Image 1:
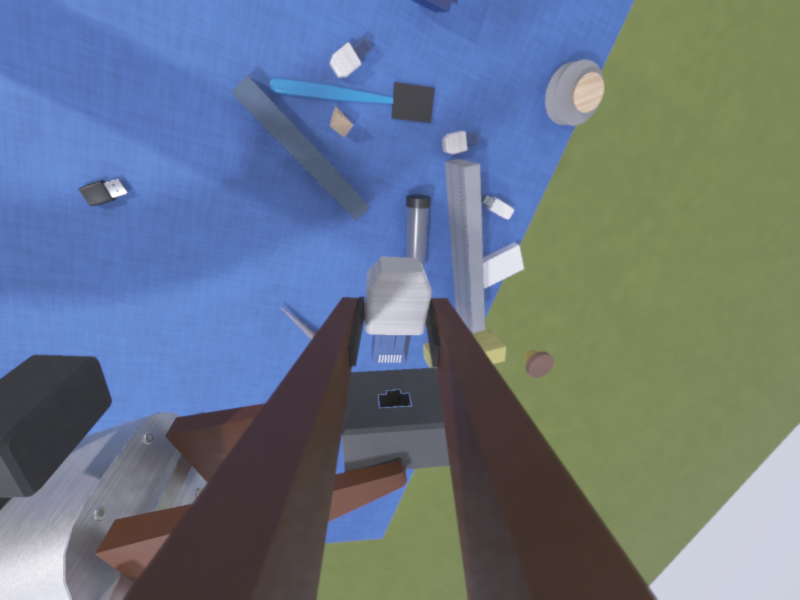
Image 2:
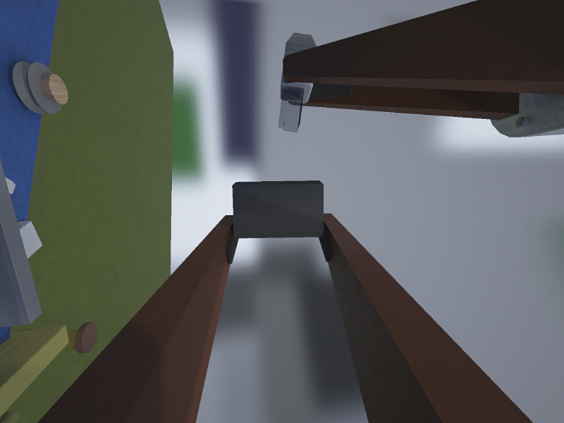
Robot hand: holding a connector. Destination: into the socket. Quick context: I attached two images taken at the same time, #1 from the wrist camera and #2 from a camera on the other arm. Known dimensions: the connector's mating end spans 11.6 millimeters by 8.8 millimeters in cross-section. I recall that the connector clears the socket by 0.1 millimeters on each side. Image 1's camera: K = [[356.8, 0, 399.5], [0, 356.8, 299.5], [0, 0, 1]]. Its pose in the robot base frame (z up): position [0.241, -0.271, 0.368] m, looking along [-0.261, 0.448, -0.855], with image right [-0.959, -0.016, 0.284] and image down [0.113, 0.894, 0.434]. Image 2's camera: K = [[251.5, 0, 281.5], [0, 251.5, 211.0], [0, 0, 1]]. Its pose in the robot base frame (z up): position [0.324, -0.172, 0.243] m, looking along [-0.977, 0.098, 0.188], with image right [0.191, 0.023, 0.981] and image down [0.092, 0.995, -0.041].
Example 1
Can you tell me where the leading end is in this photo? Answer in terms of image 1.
(388, 356)
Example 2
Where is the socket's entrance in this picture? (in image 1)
(394, 400)
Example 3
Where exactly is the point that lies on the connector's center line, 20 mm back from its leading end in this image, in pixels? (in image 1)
(394, 310)
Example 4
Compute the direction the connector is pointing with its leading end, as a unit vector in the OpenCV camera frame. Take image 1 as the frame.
[-0.12, 0.82, 0.56]
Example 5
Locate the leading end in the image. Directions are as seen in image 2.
(290, 127)
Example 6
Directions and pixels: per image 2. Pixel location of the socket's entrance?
(284, 181)
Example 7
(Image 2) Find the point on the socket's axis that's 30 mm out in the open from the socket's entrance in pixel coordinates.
(283, 113)
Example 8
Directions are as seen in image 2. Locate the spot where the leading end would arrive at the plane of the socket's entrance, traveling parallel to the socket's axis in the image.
(291, 181)
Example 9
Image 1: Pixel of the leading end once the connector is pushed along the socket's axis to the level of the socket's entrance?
(388, 406)
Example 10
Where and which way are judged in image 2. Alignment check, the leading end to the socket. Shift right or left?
left
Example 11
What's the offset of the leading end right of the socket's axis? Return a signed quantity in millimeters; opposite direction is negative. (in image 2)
+3.3
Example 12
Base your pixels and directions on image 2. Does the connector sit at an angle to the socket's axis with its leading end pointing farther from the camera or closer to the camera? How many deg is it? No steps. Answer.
5° closer
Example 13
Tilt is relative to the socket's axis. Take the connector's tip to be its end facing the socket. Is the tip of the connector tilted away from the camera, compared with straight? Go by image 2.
No
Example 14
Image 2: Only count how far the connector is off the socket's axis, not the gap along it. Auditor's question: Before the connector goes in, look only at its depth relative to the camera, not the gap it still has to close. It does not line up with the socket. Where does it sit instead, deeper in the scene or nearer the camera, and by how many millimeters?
Nearer the camera, 2.6 mm
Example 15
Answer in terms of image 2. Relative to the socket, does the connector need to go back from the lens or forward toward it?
Back from the lens, 2.6 mm.
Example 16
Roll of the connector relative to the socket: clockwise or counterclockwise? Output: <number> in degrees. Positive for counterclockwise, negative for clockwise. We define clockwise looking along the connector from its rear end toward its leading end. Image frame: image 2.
+1
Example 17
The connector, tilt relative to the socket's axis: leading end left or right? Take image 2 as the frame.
left
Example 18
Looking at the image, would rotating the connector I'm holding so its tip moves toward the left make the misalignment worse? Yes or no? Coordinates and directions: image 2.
Yes
